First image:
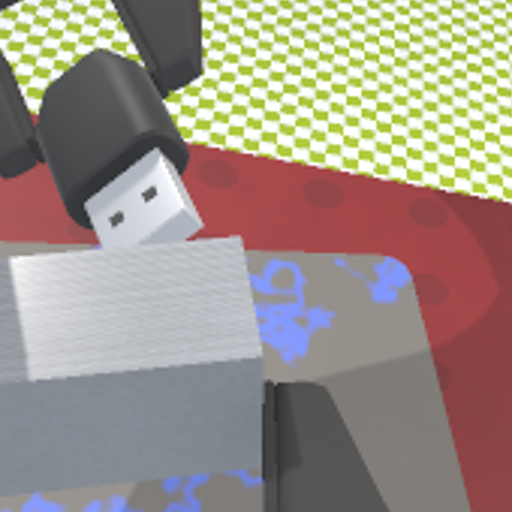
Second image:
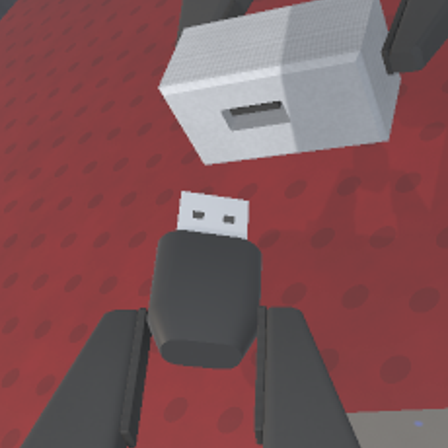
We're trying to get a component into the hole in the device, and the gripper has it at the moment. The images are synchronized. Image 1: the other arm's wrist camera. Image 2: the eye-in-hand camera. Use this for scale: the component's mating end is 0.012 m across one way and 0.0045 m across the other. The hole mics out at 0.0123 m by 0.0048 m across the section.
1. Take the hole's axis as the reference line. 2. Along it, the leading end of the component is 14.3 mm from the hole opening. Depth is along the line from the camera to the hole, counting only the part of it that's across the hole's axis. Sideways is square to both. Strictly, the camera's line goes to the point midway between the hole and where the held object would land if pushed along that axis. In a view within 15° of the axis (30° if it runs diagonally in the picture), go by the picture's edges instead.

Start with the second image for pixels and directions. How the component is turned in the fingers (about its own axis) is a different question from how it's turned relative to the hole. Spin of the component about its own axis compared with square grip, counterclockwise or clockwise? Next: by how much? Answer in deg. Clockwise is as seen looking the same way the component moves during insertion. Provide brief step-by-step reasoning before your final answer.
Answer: Across its tip, its midline runs from (181, 199) to (247, 209)
Square in the fingers, that would run from (181, 204) to (247, 203)
So it's rolled about 12° clockwise
Answer: 12° clockwise
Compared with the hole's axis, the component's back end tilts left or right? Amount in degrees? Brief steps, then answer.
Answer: Tip at (214, 204)
30 mm back along its center line: (203, 335)
If it were straight, that would be at (167, 342)
The difference has a component of 31.4 px right
At about 6.39 px/mm, that's 31.4 / 6.39 = 4.9 mm
Its back end leans asin(4.9 / 30) = 9° that way, so its tip points left
Answer: 9° right
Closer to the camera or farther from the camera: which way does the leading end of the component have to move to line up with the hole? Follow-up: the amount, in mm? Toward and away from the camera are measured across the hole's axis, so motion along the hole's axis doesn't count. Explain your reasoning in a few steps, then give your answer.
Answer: The second image: tip at (214, 204), hole at (255, 116)
The first image: tip at (157, 246), hole at (96, 299)
Let g be the gap along the axis, d the offset away from the second image's camera, and s the offset to the right in the second image
s ≈ -1.8 mm
In the second image it looks 16.8 mm out along the axis: 0.69 g + 0.73 d + 0.01 s = 16.8
In the first image it looks 6.1 mm out along the axis: 0.71 g - 0.52 d - 0.48 s = 6.1
Solving: g = 14.3 mm, d = 9.5 mm
Answer: 9.5 mm closer
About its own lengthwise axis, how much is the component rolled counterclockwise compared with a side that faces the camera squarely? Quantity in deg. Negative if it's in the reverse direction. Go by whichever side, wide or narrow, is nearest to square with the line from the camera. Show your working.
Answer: Across its tip, its midline runs from (181, 199) to (247, 209)
Square to the camera, that would run from (181, 199) to (247, 208)
So it's rolled about 1° clockwise
Answer: -1
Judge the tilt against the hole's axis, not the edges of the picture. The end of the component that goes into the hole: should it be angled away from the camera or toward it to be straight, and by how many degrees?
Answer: Toward the camera, 9°
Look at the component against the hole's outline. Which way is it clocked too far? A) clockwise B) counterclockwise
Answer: A
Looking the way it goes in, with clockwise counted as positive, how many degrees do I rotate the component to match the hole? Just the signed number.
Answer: -31
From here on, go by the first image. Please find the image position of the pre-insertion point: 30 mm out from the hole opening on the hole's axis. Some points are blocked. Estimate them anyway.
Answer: (84, 128)
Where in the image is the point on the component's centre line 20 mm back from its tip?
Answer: (111, 146)
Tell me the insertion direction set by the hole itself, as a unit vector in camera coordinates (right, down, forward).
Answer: [0.14, 0.81, -0.56]
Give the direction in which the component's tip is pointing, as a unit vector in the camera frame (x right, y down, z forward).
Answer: [0.36, 0.78, -0.52]
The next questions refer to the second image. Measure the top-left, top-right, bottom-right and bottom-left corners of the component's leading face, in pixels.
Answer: (181, 189), (249, 199), (246, 218), (180, 208)
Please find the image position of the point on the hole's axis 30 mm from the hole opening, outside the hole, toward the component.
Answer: (212, 244)
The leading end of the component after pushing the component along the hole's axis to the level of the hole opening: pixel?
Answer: (233, 148)
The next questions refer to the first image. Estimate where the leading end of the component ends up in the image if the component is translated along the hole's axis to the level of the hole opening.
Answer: (167, 331)
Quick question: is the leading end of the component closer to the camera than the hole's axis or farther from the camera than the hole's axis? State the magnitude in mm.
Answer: 6.1 mm farther
